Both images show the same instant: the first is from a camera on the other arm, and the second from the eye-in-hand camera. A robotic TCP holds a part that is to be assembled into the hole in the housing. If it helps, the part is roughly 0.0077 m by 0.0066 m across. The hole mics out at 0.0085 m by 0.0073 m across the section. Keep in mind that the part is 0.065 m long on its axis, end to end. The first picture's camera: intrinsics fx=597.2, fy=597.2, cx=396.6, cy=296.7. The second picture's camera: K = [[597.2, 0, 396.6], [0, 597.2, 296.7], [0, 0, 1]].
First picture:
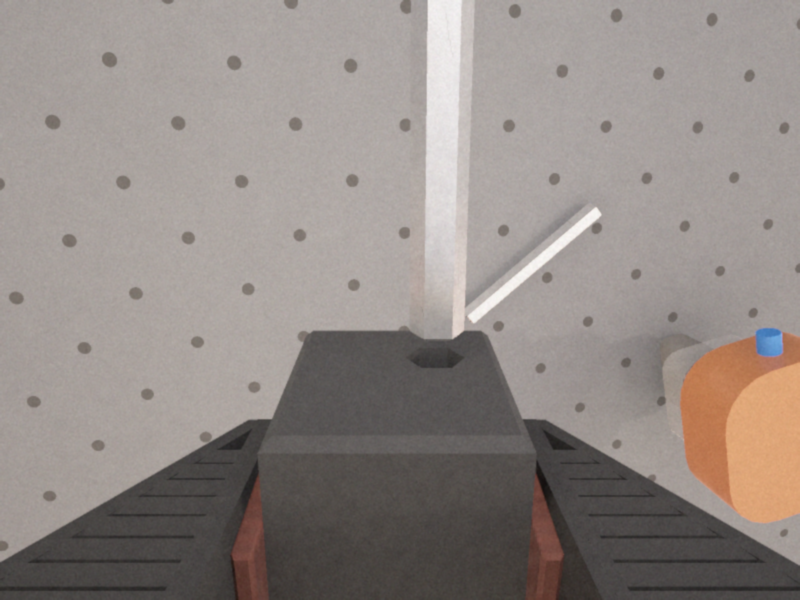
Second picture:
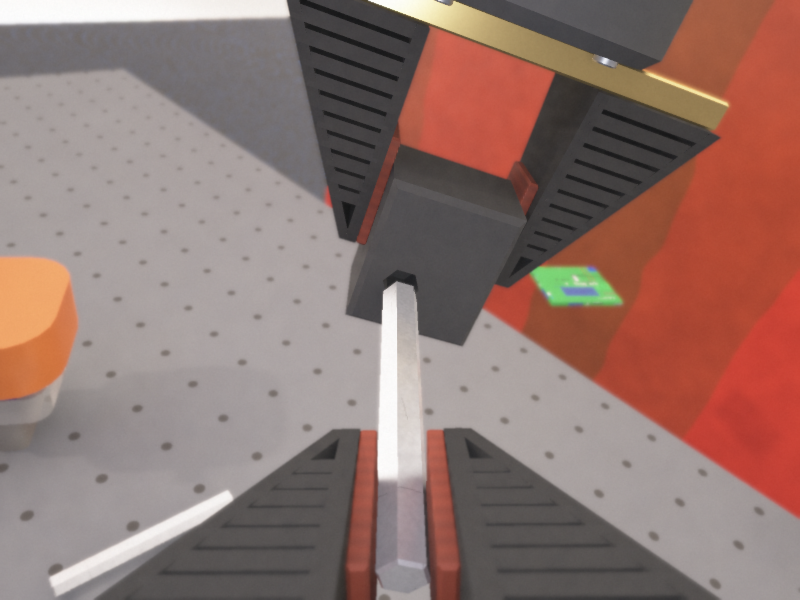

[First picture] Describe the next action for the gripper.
It's lined up and straight, so push it straight in.
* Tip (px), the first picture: (436, 333)
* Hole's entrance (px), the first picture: (435, 357)
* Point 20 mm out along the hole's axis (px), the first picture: (437, 217)
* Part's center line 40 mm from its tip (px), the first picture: (442, 23)
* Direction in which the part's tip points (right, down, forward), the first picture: [0.00, 0.96, 0.29]
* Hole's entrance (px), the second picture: (400, 285)
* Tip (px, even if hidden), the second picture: (400, 294)
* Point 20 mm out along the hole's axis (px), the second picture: (401, 340)
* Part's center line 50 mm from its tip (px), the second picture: (402, 480)
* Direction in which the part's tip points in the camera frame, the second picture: [0.00, -0.55, 0.83]
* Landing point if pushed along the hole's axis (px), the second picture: (399, 285)
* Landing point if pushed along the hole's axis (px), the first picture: (436, 357)

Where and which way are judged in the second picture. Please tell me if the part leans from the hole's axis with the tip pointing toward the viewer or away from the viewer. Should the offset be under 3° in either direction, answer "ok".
ok
